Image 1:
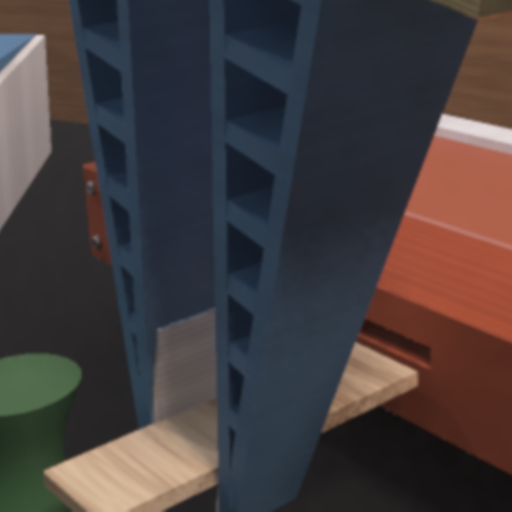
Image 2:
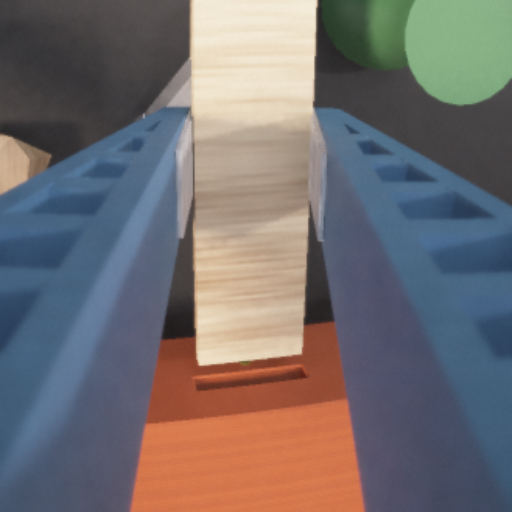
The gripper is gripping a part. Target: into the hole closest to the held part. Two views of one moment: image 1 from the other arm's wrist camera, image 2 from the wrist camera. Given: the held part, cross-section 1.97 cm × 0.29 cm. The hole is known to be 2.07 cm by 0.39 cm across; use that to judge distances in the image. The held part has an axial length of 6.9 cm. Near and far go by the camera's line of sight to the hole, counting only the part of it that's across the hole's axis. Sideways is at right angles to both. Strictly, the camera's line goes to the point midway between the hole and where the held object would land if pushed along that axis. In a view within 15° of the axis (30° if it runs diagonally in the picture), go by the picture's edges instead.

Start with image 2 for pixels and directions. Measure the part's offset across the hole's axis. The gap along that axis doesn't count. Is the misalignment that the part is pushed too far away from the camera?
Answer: Yes
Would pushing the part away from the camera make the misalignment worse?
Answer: Yes
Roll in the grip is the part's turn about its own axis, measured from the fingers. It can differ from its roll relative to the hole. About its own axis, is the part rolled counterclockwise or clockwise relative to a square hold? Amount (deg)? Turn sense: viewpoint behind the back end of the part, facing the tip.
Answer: Counterclockwise, 13°
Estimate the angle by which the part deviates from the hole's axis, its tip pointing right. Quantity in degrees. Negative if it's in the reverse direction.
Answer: 0
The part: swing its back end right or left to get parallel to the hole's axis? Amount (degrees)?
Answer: 0°
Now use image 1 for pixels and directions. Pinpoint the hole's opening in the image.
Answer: (392, 341)
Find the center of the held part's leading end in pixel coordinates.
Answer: (383, 361)
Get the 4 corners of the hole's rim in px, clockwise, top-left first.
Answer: (357, 316), (429, 348), (429, 367), (358, 334)
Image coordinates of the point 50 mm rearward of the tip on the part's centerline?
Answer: (169, 459)
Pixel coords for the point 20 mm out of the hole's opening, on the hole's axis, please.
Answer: (315, 375)
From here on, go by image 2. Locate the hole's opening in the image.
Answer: (250, 377)
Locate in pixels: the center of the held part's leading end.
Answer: (249, 356)
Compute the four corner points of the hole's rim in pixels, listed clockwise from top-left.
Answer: (193, 377), (301, 365), (307, 376), (197, 389)
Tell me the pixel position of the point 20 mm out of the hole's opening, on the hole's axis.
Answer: (251, 284)
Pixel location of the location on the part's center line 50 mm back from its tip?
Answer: (252, 96)
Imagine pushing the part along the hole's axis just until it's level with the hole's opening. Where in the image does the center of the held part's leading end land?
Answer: (249, 365)
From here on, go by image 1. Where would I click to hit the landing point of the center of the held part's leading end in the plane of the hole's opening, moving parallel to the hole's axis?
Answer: (391, 357)
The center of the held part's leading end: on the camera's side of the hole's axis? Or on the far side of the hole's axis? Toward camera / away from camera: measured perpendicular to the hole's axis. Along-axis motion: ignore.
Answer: Far side
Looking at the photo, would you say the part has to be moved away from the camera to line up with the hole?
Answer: No
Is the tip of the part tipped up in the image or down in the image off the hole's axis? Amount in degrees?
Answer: 0°
